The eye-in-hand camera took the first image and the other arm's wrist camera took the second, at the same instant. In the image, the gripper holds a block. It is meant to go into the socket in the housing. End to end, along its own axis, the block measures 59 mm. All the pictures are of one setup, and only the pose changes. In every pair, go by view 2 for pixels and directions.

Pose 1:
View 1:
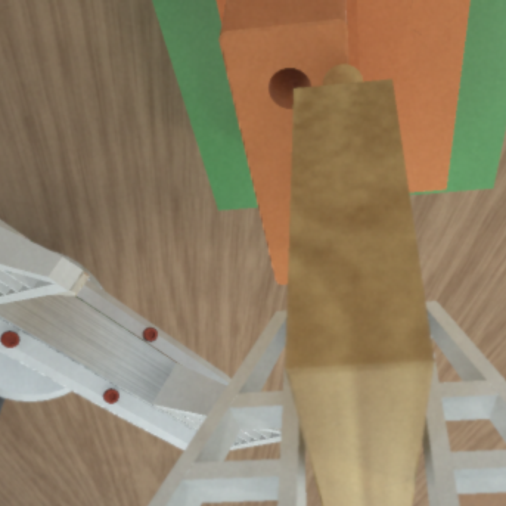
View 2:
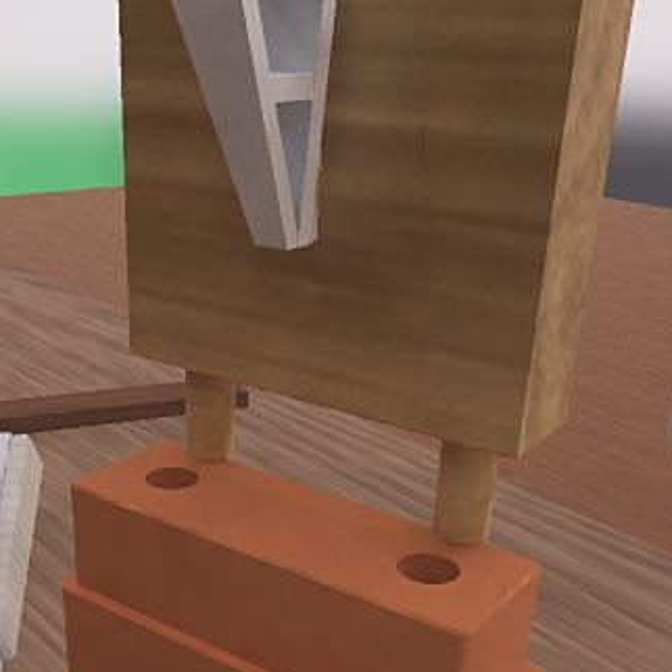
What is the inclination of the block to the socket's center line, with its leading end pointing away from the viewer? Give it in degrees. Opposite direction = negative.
0

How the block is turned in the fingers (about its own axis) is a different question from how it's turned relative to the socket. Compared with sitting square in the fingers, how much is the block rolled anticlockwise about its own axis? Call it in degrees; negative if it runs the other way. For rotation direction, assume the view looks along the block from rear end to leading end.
0

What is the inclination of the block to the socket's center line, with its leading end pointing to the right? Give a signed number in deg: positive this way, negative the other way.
0

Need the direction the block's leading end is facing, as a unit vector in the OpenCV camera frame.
[-0.02, 0.90, 0.43]

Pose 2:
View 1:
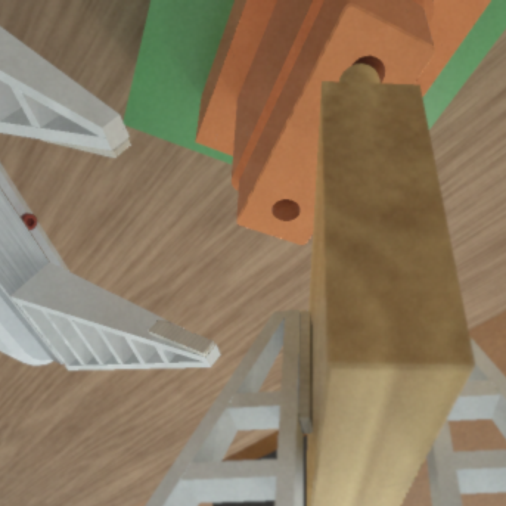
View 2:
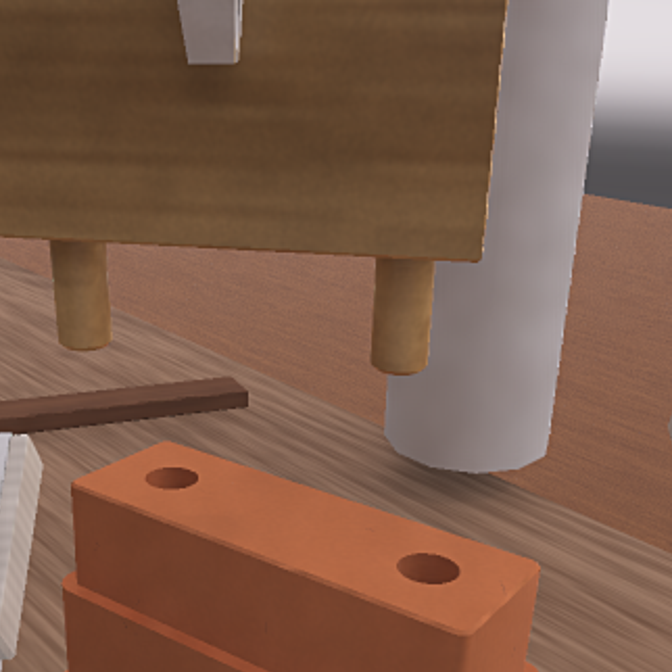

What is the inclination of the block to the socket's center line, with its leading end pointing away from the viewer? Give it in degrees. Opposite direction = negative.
1

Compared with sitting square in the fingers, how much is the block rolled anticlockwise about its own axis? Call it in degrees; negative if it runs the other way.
-8

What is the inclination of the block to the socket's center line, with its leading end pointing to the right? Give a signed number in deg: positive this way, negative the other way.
1

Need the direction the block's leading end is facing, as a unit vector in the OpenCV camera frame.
[0.00, 0.89, 0.46]

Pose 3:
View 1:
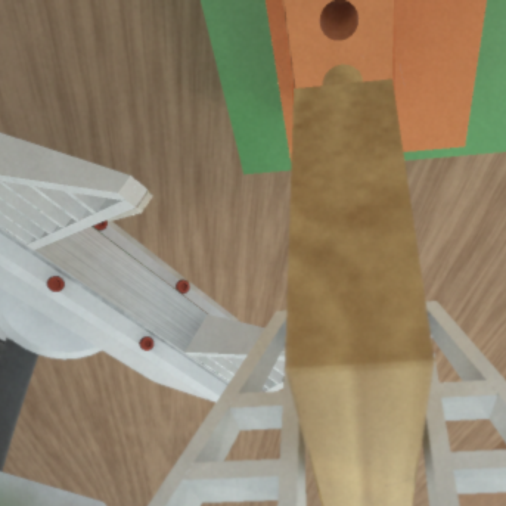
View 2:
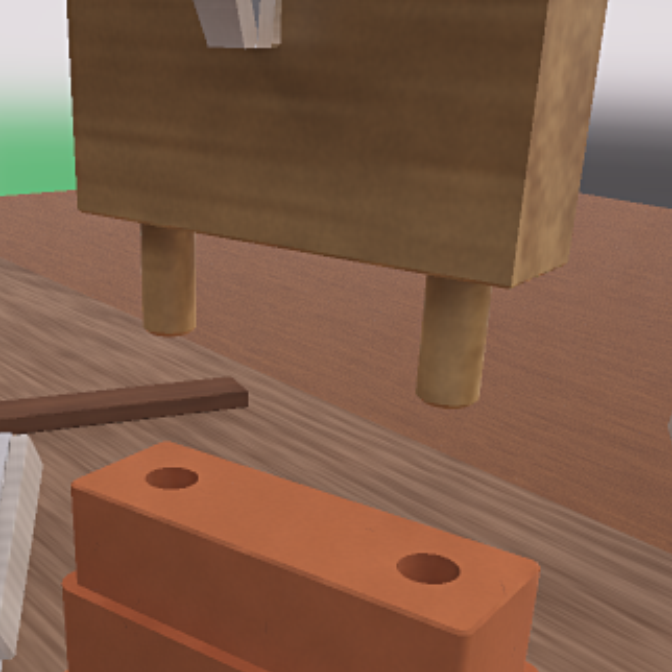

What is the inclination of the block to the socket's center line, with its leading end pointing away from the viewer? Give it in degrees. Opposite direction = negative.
0

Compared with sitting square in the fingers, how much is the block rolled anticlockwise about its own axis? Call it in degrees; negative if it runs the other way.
0

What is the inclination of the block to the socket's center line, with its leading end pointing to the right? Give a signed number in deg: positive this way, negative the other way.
0

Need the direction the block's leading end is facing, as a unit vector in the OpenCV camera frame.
[-0.02, 0.90, 0.43]

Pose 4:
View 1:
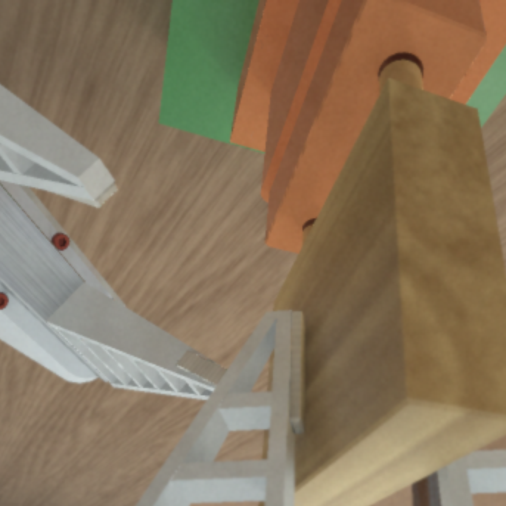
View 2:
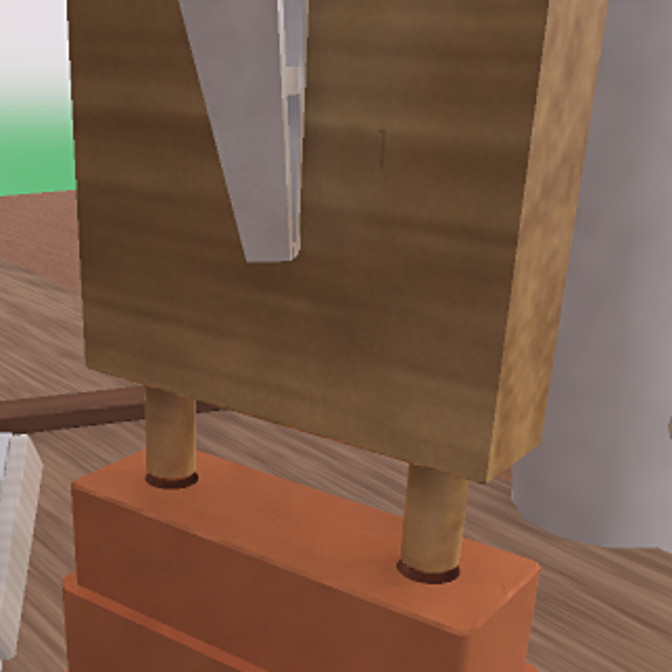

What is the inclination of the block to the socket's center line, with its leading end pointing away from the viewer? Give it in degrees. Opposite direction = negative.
0

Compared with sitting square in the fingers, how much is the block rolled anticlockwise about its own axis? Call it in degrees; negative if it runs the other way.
-25

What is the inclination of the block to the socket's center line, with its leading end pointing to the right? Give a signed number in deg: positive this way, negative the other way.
0

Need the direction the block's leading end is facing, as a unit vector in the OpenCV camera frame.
[-0.02, 0.90, 0.43]

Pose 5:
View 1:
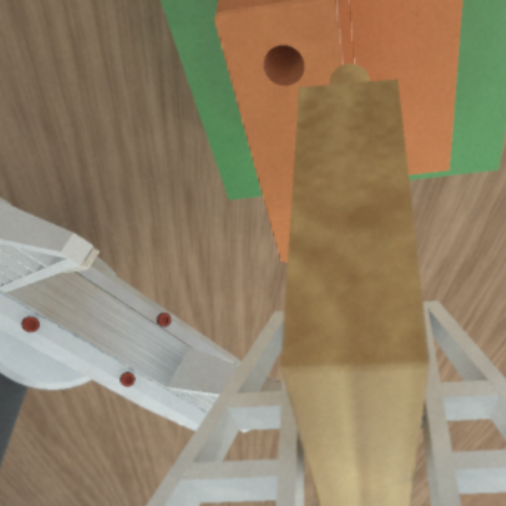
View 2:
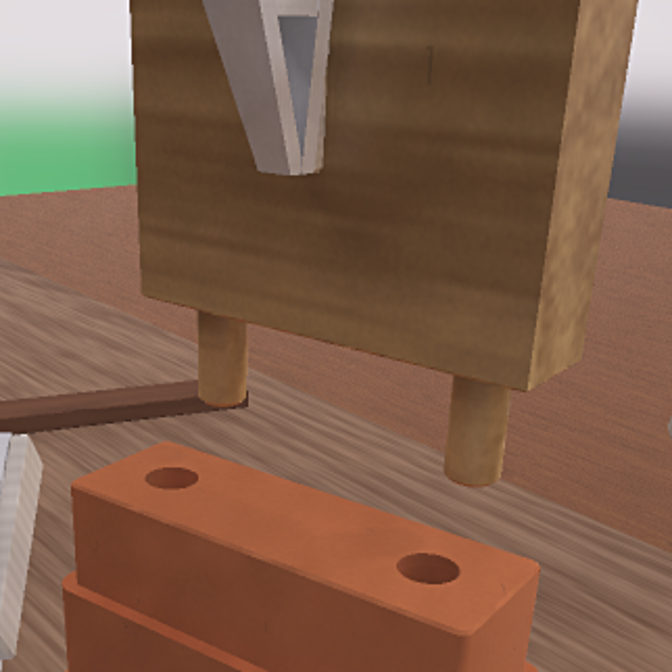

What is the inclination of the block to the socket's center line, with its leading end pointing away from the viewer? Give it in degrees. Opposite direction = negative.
1

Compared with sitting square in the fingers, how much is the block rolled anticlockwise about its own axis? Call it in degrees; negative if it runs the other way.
0

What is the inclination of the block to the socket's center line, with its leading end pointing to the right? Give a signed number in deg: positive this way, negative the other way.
1

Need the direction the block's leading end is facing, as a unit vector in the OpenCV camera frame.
[-0.01, 0.89, 0.45]
